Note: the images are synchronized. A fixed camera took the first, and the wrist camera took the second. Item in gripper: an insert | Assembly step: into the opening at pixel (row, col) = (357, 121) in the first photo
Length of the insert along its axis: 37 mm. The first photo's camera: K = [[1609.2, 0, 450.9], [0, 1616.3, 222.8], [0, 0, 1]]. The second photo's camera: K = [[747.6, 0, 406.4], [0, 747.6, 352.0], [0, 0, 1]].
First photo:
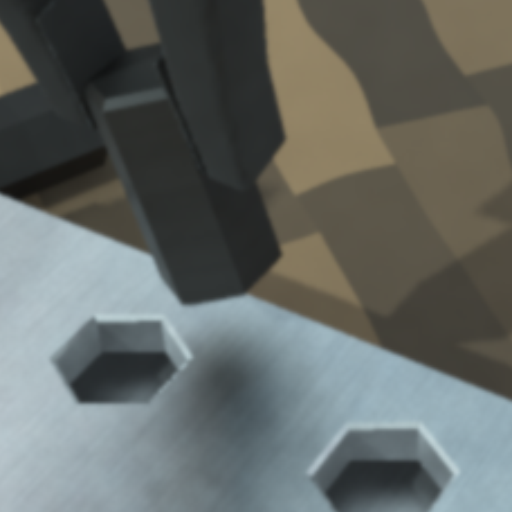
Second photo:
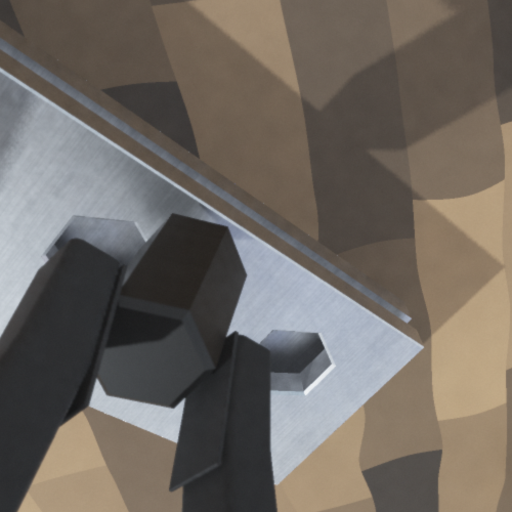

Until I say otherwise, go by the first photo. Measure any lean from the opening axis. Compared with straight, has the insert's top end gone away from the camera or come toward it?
Away
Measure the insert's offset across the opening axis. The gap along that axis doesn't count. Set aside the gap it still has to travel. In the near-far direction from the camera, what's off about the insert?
It's too far from the camera.
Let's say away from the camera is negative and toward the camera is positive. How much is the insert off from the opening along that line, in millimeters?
-5.1 mm
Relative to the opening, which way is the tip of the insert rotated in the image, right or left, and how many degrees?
Right, 12 degrees
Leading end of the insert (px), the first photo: (223, 272)
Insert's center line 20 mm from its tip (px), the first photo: (182, 166)
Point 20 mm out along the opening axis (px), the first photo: (104, 262)
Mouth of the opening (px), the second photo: (103, 261)
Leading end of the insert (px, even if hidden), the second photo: (194, 260)
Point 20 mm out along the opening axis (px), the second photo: (98, 321)
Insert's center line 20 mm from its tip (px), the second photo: (171, 306)
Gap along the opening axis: 10.2 mm
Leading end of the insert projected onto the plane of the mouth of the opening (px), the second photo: (192, 233)
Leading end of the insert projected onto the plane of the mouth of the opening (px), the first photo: (229, 319)
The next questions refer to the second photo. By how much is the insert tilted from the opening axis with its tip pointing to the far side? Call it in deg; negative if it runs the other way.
+8
